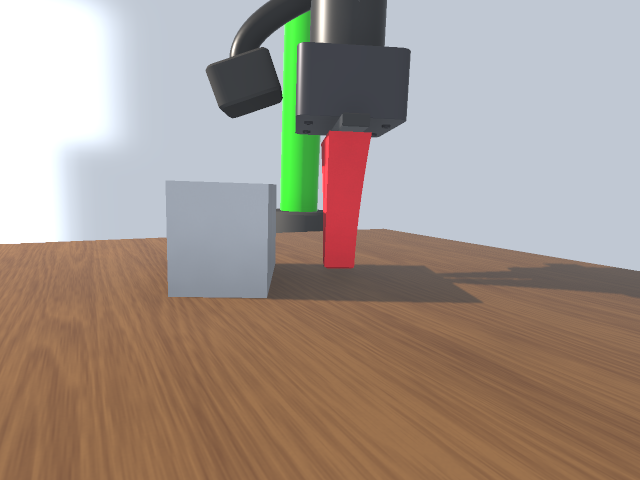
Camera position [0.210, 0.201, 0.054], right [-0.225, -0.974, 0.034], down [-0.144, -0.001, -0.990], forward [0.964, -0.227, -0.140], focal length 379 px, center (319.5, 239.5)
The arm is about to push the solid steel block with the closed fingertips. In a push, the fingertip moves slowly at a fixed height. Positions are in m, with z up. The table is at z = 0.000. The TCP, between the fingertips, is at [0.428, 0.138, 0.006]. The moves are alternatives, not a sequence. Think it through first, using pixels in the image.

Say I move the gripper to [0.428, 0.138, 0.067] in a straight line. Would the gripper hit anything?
Path of the gripper's tip: [337, 266] to [342, 165]
Height above the table: 0.006 m to 0.067 m
Nothing is in the way.
Answer: No.

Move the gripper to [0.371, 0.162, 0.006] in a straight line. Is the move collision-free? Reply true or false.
Path of the gripper's tip: [337, 266] to [320, 293]
Height above the table: 0.006 m to 0.006 m
Nothing is in the way.
Answer: true

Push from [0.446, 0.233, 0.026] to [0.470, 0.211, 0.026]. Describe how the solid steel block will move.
Center of mass: [231, 230]
Path: [174, 229] to [214, 225]
Looking along the push, its line passes 0.035 m left of the center of mass.
Pushing on the left turns it clockwise.
Answer: It slides, and turns clockwise by about 15° (seen from above).

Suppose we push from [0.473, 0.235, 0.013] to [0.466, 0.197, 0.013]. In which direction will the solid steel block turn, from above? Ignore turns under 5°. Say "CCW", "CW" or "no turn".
Center of mass: [231, 230]
Path: [178, 243] to [236, 244]
Looking along the push, its line passes 0.036 m left of the center of mass.
Pushing on the left turns it clockwise.
Answer: CW

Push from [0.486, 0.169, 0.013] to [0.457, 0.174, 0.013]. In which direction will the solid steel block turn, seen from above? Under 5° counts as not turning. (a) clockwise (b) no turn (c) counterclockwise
Center of mass: [231, 230]
Path: [275, 241] to [273, 247]
Looking along the push, its line passes 0.022 m left of the center of mass.
Pushing on the left turns it clockwise.
Answer: a

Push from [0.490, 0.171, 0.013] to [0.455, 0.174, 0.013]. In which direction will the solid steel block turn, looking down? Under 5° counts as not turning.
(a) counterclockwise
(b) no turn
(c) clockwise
Center of mass: [231, 230]
Path: [271, 240] to [273, 248]
Looking along the push, its line passes 0.025 m left of the center of mass.
Pushing on the left turns it clockwise.
Answer: c

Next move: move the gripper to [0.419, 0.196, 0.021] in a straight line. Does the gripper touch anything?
Path of the gripper's tip: [337, 266] to [240, 244]
Height above the table: 0.006 m to 0.021 m
After 0.033 m, a finger hits the solid steel block at [271, 184].
Answer: Yes.

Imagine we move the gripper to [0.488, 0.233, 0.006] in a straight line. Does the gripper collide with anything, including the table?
Path of the gripper's tip: [337, 266] to [183, 250]
Height above the table: 0.006 m to 0.006 m
After 0.033 m, a finger hits the solid steel block at [273, 184].
Answer: Yes.
